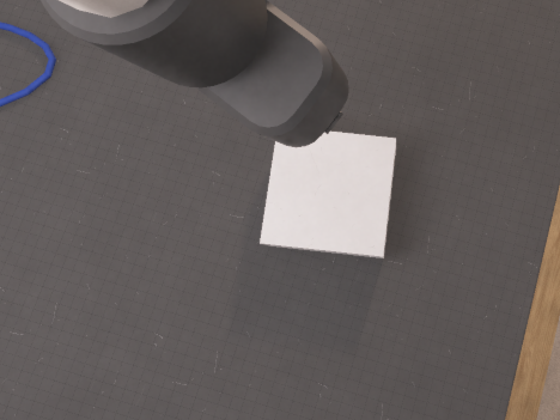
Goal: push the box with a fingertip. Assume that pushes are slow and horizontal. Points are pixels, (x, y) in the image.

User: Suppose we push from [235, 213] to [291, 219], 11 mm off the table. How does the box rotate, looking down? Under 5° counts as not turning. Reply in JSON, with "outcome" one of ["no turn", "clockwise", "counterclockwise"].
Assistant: {"outcome": "counterclockwise"}
